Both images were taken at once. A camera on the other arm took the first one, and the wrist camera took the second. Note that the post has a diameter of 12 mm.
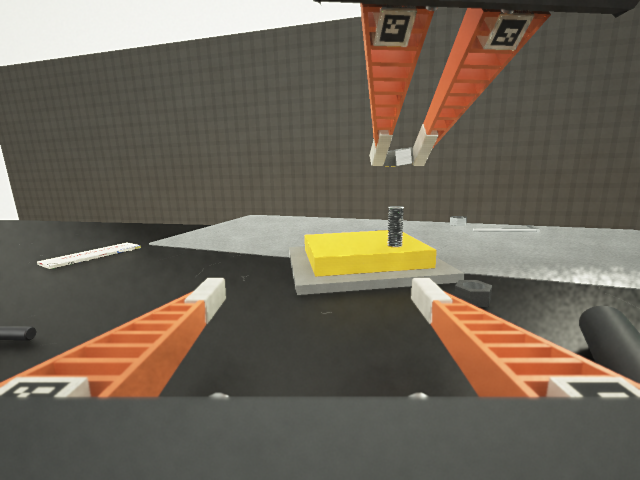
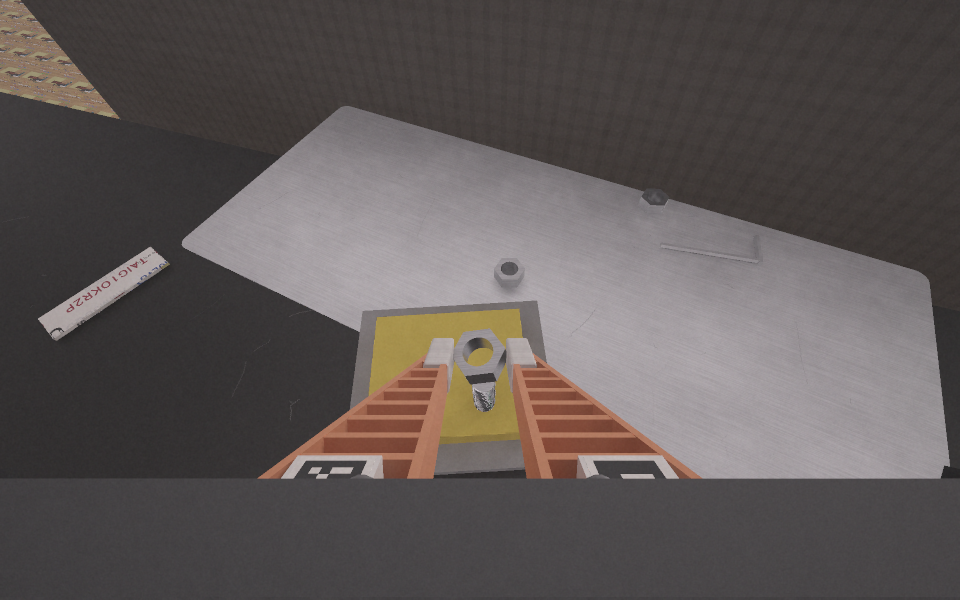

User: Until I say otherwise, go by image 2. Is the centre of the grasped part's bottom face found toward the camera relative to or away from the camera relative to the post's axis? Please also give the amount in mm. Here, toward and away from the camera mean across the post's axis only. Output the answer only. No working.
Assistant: Toward, 4.0 mm
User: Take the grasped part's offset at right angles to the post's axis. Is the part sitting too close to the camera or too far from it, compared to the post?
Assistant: Too close
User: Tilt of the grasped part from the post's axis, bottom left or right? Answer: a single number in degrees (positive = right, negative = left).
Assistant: 9
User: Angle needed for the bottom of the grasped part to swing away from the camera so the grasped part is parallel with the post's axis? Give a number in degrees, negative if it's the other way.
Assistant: -1
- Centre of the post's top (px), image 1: (396, 206)
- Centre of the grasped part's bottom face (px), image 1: (399, 164)
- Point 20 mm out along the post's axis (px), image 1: (396, 180)
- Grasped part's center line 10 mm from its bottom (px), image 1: (397, 150)
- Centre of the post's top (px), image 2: (483, 380)
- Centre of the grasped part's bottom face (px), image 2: (482, 361)
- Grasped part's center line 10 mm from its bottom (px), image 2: (477, 351)
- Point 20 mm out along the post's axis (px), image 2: (482, 363)
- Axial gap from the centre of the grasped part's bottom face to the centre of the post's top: 31.4 mm
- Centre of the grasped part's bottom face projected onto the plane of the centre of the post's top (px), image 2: (483, 388)
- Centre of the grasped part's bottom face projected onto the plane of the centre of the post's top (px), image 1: (398, 207)
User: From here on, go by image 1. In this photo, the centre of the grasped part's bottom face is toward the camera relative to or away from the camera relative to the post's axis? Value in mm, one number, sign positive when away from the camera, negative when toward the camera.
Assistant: -3.7
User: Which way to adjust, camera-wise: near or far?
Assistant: Far.
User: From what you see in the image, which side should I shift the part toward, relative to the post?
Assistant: The left
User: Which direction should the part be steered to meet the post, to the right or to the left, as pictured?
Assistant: It should be steered to the left.
